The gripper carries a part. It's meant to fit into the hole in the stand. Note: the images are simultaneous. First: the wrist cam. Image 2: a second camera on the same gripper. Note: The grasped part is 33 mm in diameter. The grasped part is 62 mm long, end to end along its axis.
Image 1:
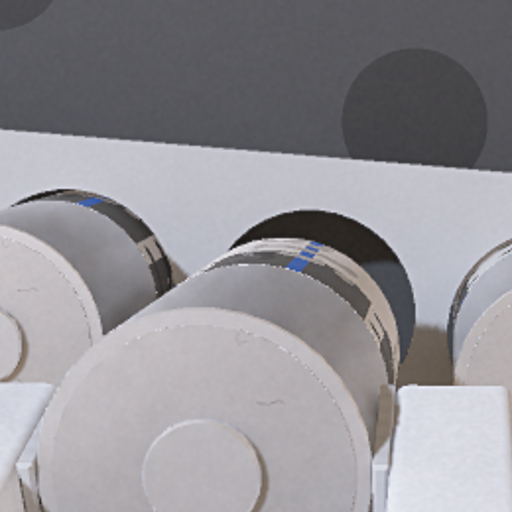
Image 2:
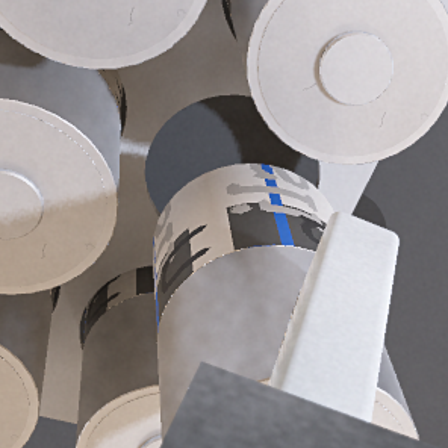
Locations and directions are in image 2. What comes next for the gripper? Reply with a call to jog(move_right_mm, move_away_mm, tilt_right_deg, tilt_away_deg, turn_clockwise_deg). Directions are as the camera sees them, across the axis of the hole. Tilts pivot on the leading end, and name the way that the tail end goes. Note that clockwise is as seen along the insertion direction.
jog(-0.2, 0.3, 0, 0, 0)
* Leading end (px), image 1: (285, 350)
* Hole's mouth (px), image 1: (311, 313)
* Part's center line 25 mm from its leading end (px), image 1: (259, 390)
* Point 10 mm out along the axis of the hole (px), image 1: (304, 324)
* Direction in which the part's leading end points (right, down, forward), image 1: [0.01, -0.16, 0.99]
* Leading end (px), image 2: (249, 247)
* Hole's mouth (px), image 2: (234, 177)
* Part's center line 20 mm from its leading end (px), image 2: (261, 307)
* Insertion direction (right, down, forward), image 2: [-0.26, -0.53, 0.80]
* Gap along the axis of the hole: 30.3 mm
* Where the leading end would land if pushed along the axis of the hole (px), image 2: (235, 175)
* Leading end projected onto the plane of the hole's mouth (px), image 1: (309, 313)
